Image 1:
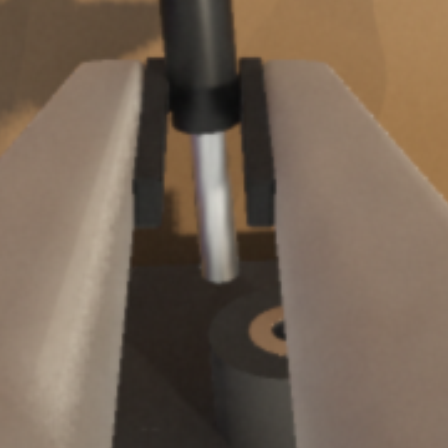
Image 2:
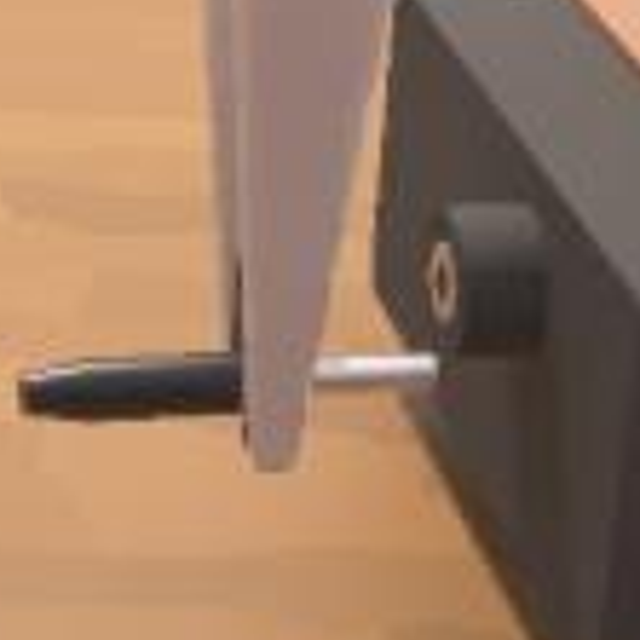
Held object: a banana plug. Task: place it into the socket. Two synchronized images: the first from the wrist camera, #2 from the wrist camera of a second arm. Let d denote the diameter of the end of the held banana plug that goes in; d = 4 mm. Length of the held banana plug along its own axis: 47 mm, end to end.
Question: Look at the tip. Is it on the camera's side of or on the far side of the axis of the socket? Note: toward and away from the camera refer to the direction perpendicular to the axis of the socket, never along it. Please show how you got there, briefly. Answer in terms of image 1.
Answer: Image 1: tip at [220, 277], socket at [295, 329]
Image 2: tip at [436, 372], socket at [442, 283]
Let g be the gap along the axis, d the offset away from image 1's camera, and s the offset to the right in image 1
s ≈ -7.2 mm
In image 1 it looks 5.8 mm out along the axis: 0.85 g + 0.53 d + 0.02 s = 5.8
In image 2 it looks 10.0 mm across the axis (down is positive): 0.9 d - 0.44 s = 10.0
Solving: g = 2.3 mm, d = 7.6 mm
Answer: Far side
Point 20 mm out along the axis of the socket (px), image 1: [284, 147]
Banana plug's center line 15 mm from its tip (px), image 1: [208, 147]
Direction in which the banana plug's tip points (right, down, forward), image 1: [0.09, 0.92, 0.38]
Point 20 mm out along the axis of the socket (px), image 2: [272, 291]
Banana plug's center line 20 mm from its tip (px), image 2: [264, 381]
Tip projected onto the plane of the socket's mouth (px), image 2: [455, 371]
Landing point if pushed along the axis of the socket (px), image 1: [222, 294]
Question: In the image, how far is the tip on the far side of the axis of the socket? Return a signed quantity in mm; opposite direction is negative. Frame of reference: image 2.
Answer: -3.0
